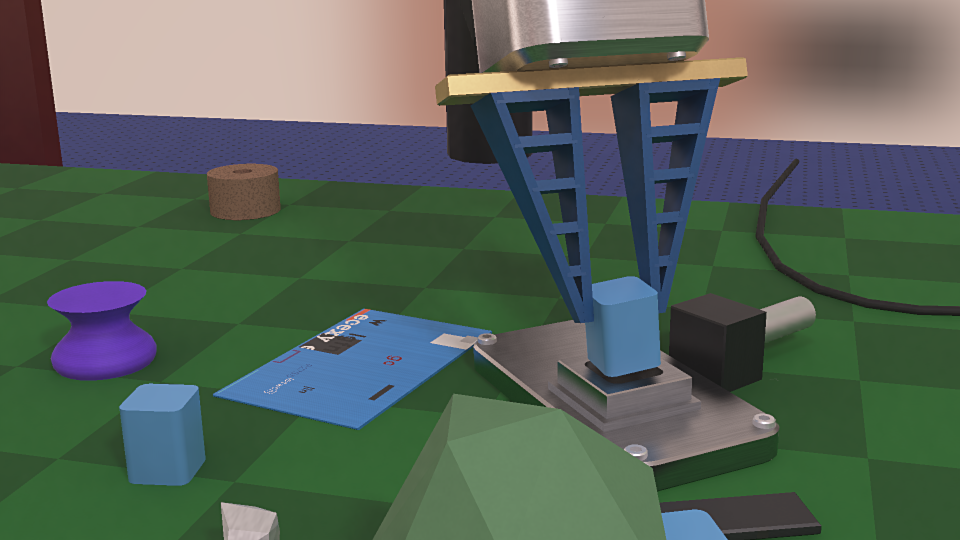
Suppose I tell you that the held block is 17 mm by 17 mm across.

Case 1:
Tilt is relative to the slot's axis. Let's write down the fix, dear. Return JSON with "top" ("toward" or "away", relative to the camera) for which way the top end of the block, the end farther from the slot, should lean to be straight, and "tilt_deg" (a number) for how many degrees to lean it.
{"top": "away", "tilt_deg": 2.8}
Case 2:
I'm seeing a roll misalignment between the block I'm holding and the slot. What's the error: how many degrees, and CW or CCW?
7.8° CW
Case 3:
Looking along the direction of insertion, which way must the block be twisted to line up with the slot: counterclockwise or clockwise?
counterclockwise
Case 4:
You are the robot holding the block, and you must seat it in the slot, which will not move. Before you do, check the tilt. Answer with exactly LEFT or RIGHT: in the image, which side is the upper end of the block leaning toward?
LEFT
